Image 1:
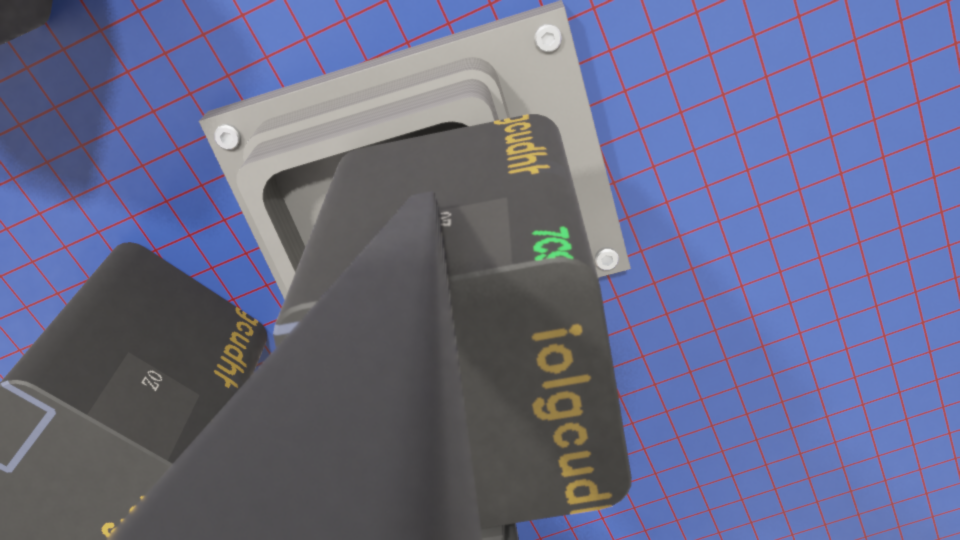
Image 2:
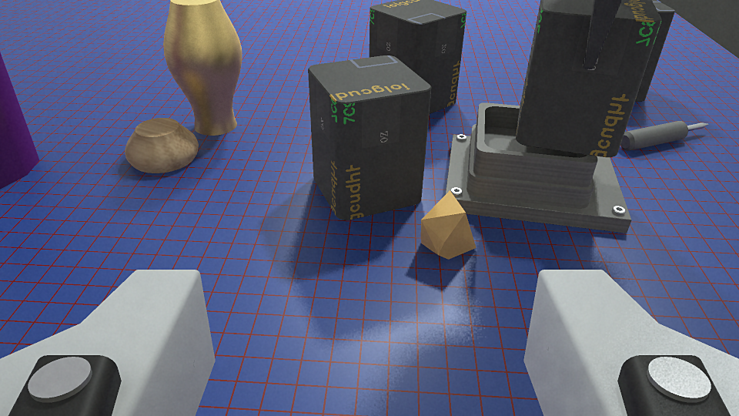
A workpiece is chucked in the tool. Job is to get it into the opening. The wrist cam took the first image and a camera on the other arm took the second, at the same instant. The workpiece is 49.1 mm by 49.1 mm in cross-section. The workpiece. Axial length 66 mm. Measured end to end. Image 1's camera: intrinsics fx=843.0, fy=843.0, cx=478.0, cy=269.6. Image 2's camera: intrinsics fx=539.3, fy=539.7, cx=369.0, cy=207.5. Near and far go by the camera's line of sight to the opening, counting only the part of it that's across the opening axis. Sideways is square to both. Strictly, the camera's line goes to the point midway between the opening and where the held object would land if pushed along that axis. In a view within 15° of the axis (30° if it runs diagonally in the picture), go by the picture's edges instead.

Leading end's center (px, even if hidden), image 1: (466, 233)
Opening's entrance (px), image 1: (400, 248)
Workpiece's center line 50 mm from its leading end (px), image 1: (463, 359)
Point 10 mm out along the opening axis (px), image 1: (396, 268)
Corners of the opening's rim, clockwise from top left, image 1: (251, 179), (473, 113), (537, 311), (337, 364)
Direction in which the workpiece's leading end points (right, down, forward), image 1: [0.00, -0.48, 0.88]
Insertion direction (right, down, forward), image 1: [0.00, -0.47, 0.88]
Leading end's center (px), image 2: (565, 129)
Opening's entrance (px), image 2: (533, 129)
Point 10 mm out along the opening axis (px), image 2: (537, 112)
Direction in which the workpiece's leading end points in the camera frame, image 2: [-0.02, 0.81, 0.59]
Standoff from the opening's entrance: 2.0 mm
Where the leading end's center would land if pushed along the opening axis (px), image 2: (564, 132)
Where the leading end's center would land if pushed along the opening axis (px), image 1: (466, 229)
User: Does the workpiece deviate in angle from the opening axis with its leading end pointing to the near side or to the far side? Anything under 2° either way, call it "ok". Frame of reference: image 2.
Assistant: ok
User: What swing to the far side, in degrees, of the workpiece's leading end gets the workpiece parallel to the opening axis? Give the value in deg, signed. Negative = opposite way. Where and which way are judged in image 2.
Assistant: 0
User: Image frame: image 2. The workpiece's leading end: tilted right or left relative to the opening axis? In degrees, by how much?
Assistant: 0°
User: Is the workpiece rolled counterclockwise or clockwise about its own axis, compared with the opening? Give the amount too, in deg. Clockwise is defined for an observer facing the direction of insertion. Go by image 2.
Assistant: Clockwise, 5°
